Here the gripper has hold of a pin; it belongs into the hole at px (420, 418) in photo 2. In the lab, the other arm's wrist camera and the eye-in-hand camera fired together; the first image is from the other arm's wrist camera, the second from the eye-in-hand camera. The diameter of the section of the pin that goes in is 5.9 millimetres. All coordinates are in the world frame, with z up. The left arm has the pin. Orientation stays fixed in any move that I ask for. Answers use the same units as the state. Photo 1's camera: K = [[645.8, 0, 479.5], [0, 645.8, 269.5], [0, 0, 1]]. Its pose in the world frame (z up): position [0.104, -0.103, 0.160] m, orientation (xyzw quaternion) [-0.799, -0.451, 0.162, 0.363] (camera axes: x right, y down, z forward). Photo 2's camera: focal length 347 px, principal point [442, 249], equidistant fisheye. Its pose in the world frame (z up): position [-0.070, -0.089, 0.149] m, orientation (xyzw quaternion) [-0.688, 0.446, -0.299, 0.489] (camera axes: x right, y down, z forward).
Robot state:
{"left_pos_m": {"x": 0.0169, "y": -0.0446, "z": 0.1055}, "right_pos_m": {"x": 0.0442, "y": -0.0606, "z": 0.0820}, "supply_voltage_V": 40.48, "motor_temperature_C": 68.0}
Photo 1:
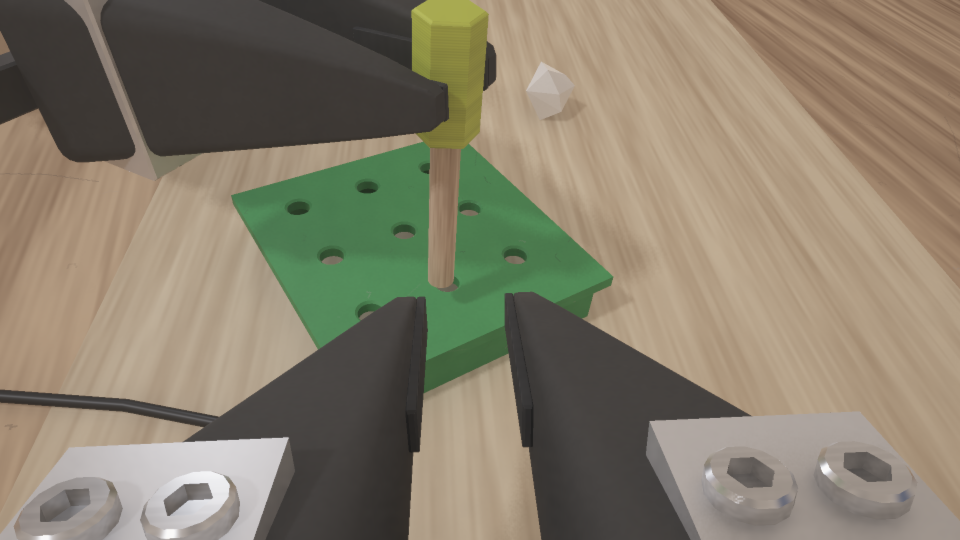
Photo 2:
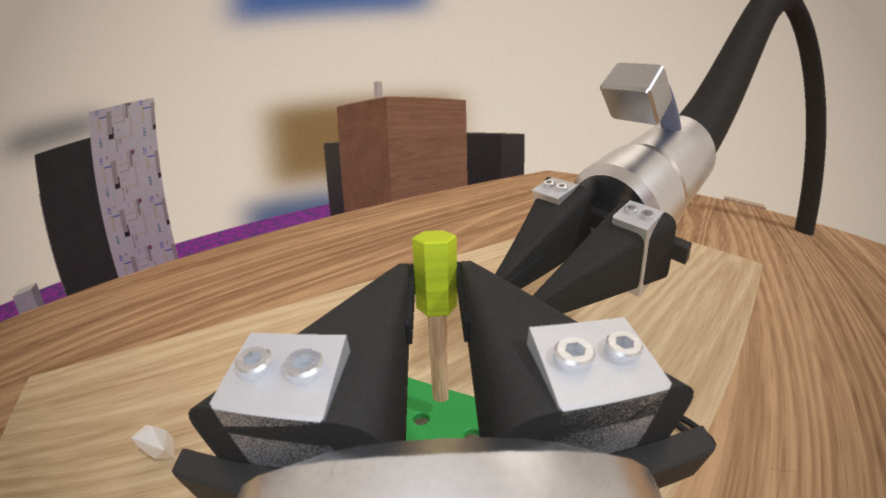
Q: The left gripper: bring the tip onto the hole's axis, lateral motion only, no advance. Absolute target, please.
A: {"x": 0.0109, "y": -0.0390, "z": 0.1055}
